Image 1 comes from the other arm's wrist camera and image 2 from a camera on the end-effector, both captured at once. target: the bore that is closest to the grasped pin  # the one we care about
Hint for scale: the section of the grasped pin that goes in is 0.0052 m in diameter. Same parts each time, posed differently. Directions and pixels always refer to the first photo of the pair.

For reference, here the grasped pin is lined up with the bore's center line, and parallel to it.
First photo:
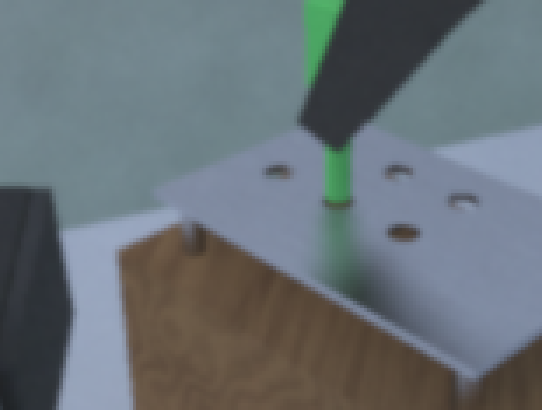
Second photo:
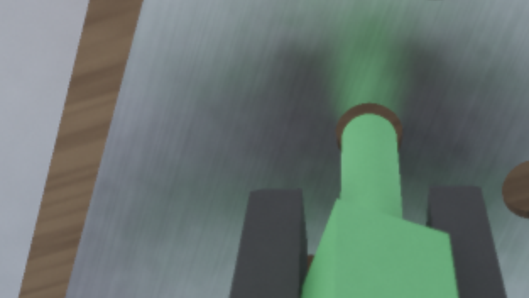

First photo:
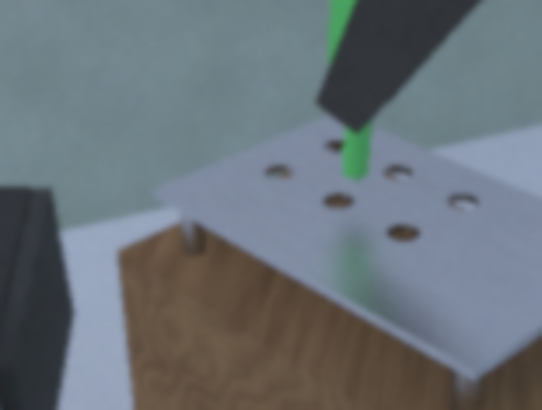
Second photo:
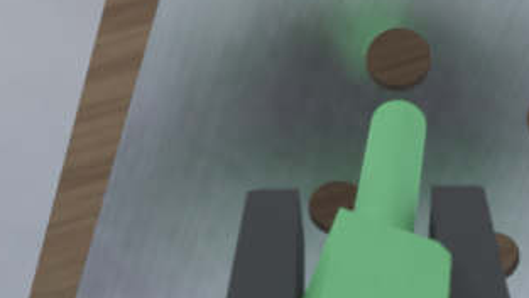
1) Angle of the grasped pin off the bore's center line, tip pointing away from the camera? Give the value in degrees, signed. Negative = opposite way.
8

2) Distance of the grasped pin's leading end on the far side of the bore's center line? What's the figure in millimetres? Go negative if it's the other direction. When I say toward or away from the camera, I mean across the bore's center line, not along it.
-1.6

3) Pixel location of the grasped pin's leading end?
(355,173)

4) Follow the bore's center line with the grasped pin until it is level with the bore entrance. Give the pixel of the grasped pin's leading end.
(354,205)

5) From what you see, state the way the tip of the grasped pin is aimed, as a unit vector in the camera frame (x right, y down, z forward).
[-0.01, 0.78, 0.62]

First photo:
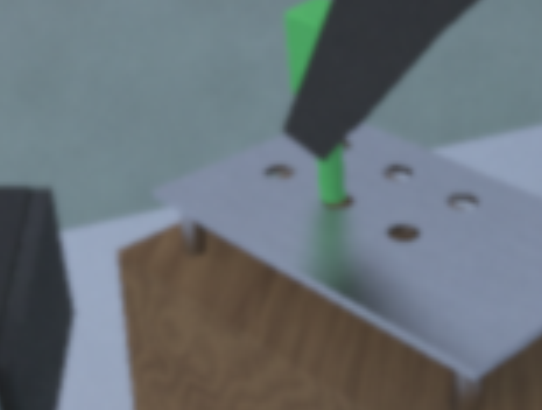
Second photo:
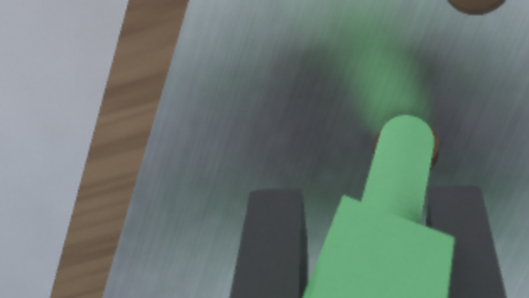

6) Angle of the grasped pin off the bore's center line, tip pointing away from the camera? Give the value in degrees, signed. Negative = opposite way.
7

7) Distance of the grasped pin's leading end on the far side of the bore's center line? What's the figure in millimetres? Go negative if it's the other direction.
0.5

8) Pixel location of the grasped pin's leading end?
(332,197)

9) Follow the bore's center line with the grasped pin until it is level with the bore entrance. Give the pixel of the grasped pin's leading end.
(332,199)

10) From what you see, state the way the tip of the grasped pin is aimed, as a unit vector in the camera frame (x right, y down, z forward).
[0.08, 0.80, 0.60]
